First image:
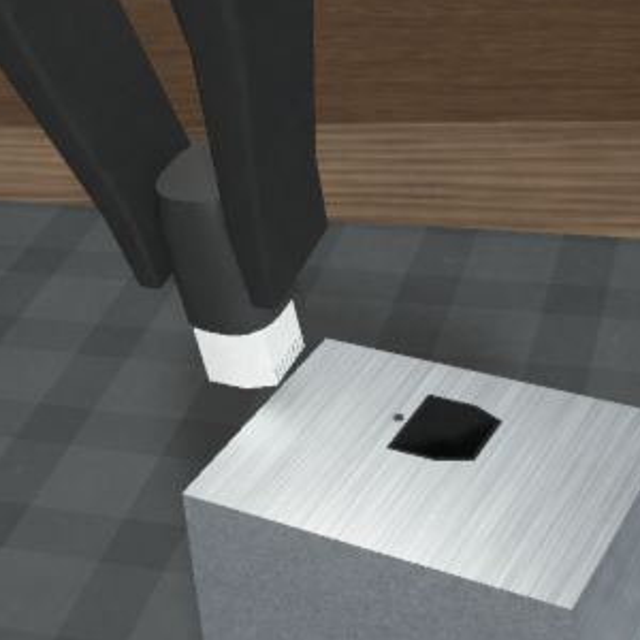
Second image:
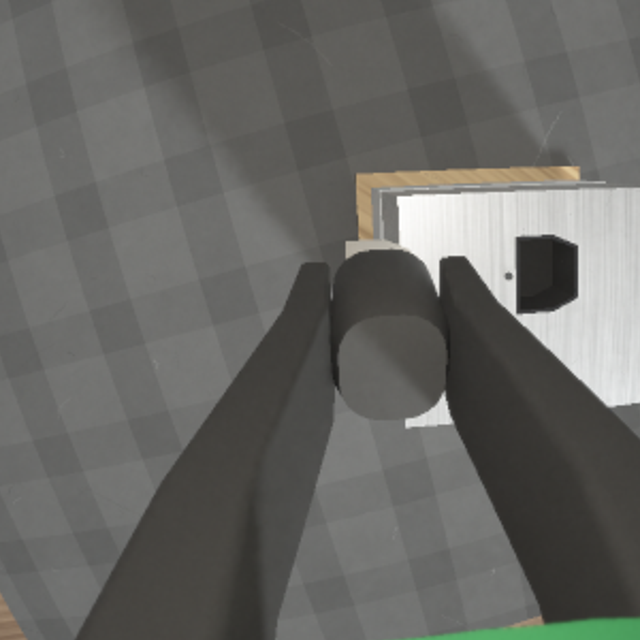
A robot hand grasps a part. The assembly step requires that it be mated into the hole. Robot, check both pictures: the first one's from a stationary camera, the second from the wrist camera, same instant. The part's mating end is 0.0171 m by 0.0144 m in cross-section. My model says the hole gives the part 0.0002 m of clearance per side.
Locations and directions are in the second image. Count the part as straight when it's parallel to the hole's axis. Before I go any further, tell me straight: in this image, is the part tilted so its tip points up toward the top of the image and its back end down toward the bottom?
Yes

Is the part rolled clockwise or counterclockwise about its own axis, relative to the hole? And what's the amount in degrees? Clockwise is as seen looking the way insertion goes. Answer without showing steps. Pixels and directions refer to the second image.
0 degrees

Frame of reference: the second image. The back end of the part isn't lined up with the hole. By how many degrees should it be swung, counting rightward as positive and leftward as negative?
+2°

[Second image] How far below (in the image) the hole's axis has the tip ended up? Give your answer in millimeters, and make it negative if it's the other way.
0
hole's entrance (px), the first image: (447, 430)
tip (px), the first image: (260, 360)
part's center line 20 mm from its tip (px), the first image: (238, 284)
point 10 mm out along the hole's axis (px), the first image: (446, 386)
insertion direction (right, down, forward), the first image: [0.12, 0.85, 0.51]
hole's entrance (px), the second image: (547, 273)
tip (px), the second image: (379, 275)
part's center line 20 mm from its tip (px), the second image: (383, 307)
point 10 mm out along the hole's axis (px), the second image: (561, 280)
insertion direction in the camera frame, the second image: [0.01, -0.13, 0.99]
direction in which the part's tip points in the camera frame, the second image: [0.04, -0.30, 0.95]
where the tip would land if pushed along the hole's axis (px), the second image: (377, 272)
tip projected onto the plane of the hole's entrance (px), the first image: (261, 376)

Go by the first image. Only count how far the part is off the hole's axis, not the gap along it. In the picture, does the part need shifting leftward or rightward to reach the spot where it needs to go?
It needs shifting rightward.

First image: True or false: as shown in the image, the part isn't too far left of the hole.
False
